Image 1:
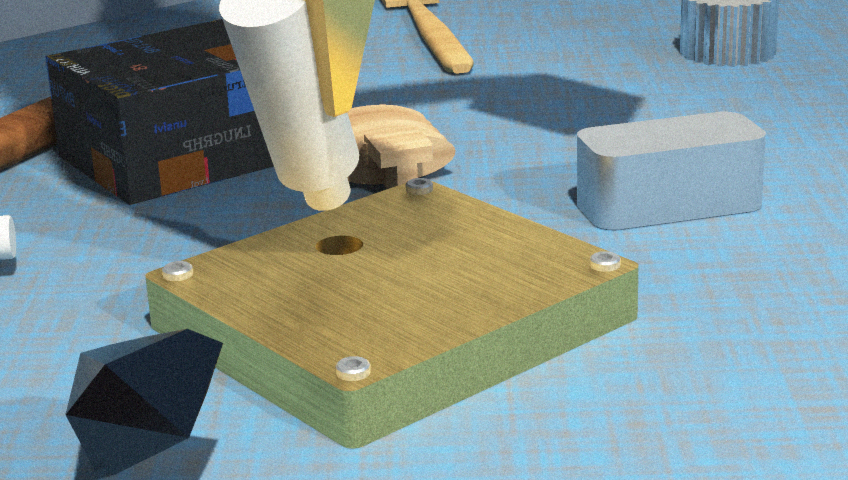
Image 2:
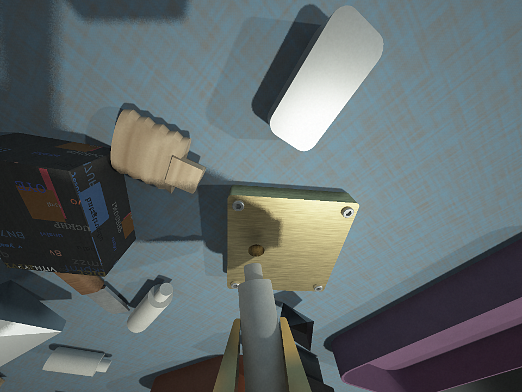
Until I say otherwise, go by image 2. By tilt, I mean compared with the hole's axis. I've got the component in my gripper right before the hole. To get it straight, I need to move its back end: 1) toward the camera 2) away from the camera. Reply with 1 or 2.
1

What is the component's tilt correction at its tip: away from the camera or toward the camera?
The tip needs 21° away from the camera.

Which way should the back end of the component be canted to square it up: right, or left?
It should be canted left.

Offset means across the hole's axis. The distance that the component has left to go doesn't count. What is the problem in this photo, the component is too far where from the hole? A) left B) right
A
